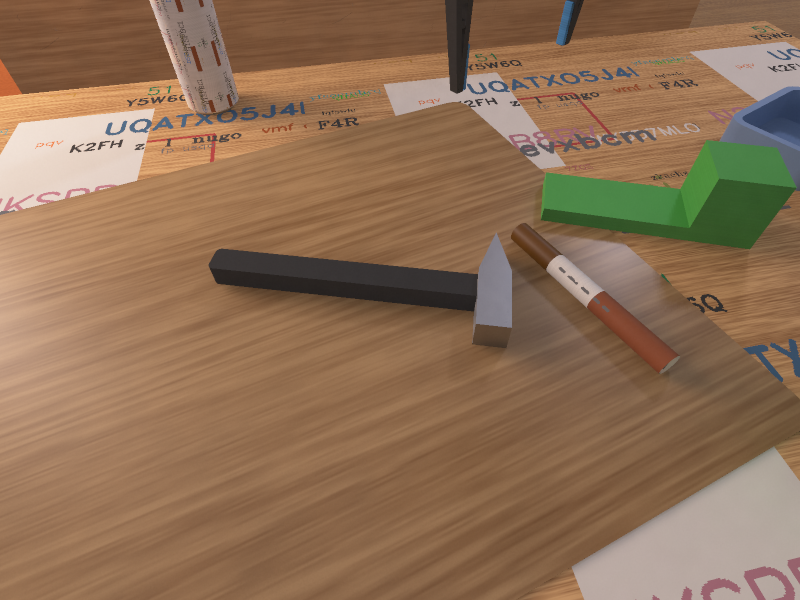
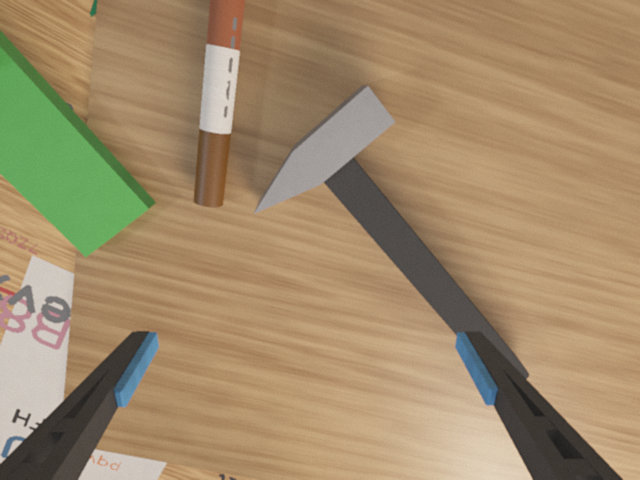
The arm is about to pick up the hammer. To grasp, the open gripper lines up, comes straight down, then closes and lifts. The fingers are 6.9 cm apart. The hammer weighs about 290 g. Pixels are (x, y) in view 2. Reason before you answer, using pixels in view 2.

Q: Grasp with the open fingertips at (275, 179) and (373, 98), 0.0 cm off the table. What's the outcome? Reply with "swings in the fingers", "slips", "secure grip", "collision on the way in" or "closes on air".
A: Way in: a finger hits the hammer at (269, 188).
Answer: collision on the way in
